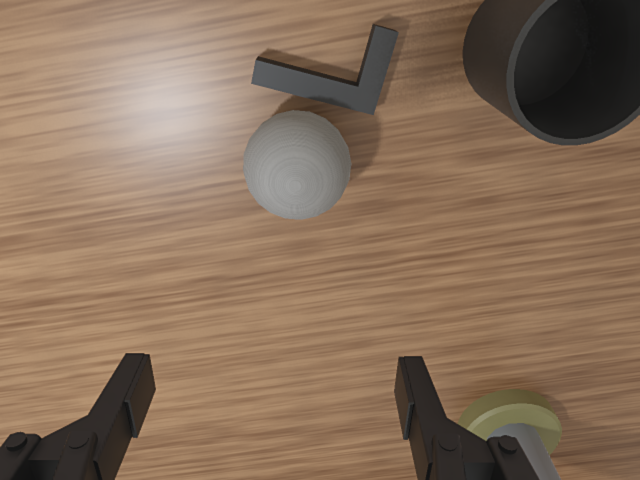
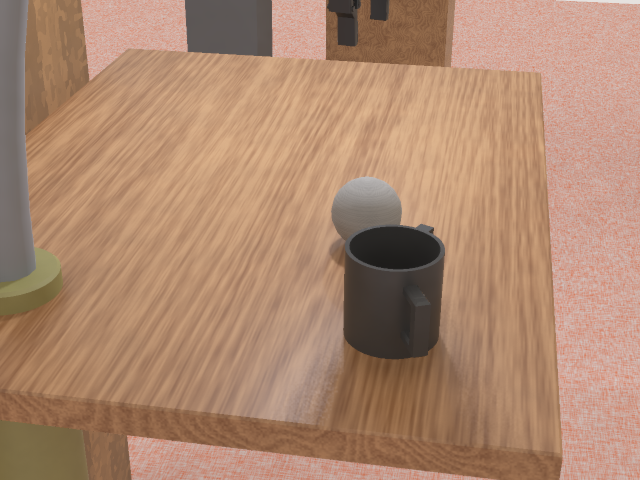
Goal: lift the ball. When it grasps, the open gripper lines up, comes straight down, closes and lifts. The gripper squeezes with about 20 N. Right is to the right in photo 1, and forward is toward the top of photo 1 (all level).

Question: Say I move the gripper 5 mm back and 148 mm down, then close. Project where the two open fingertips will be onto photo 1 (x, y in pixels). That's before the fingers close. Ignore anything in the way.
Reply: (227, 199) and (358, 201)

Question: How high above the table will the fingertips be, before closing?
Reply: 57 mm

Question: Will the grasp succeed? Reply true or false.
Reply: false

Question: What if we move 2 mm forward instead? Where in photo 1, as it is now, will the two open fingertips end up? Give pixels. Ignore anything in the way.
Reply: (152, 366) and (396, 368)

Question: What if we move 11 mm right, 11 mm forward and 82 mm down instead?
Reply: (226, 225) and (395, 227)

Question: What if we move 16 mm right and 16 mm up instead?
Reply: (194, 409) and (459, 411)

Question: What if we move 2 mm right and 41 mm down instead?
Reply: (188, 296) and (385, 299)

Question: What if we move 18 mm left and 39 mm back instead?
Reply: (121, 454) and (338, 456)

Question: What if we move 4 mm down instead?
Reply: (156, 362) and (394, 365)

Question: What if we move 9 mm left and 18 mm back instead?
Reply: (134, 412) and (365, 413)

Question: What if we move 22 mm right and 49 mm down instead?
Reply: (242, 285) and (432, 288)
